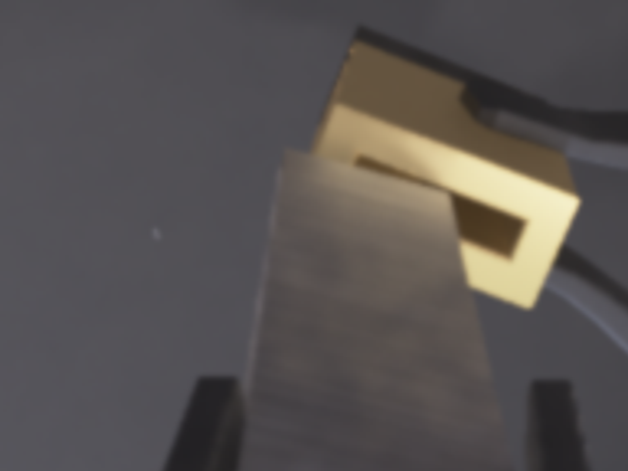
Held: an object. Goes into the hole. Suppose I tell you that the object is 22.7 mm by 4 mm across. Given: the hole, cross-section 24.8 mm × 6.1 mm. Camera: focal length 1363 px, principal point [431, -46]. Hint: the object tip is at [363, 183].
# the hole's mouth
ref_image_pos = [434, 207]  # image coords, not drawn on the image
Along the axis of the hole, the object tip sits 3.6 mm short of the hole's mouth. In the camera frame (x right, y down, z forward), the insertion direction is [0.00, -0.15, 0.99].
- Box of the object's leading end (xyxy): [277, 146, 448, 219]
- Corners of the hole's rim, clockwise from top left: [358, 153], [527, 220], [509, 260], [341, 193]
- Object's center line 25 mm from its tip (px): [366, 251]
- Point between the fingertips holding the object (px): [385, 452]
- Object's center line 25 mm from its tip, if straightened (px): [351, 251]
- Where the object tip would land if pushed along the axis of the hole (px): [364, 175]
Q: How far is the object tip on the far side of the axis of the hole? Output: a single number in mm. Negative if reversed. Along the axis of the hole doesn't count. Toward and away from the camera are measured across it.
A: -4
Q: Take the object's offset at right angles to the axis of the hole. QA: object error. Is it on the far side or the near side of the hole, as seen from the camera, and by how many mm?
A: Near side, 4 mm
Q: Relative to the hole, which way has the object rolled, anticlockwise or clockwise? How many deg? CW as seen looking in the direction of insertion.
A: 5° anticlockwise
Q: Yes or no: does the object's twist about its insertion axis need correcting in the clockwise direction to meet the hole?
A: Yes
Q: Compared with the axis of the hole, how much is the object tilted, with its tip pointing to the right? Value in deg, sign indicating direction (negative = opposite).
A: -4
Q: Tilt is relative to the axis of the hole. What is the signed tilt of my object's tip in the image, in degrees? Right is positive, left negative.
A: -4°
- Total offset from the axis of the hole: 11 mm
